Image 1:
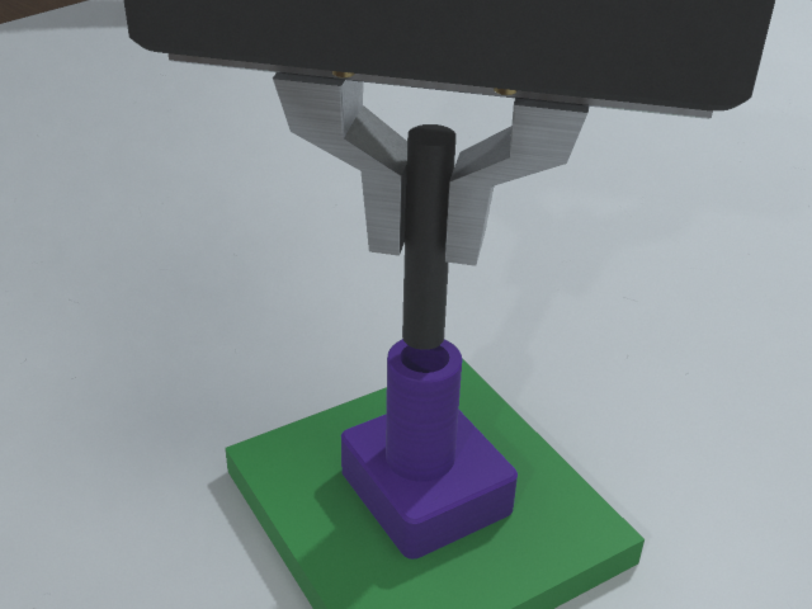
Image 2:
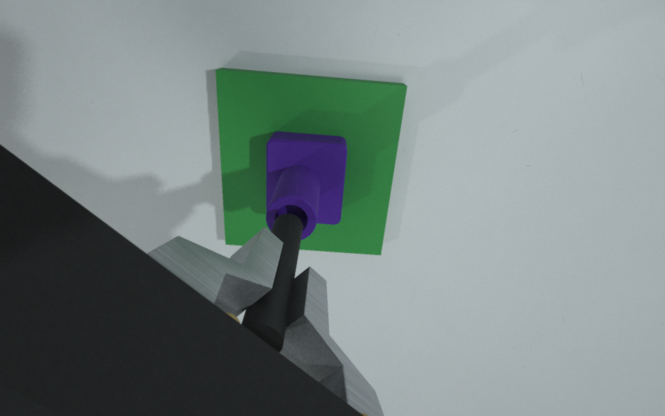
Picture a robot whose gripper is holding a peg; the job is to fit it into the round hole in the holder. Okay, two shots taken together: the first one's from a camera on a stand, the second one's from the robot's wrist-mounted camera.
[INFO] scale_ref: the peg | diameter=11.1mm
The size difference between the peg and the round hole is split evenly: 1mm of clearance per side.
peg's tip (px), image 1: (423, 336)
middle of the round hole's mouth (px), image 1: (424, 356)
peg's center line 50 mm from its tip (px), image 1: (430, 167)
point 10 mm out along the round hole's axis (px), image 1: (426, 327)
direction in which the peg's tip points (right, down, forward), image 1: [-0.02, 0.81, 0.59]
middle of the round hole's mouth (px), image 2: (291, 219)
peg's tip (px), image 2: (288, 226)
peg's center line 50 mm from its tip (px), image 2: (266, 317)
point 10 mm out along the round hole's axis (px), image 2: (288, 232)
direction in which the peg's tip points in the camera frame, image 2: [0.00, -0.44, 0.90]
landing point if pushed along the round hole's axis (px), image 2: (290, 218)
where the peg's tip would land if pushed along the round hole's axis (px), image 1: (422, 356)

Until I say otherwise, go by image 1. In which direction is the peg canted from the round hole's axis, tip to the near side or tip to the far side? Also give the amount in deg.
0 degrees
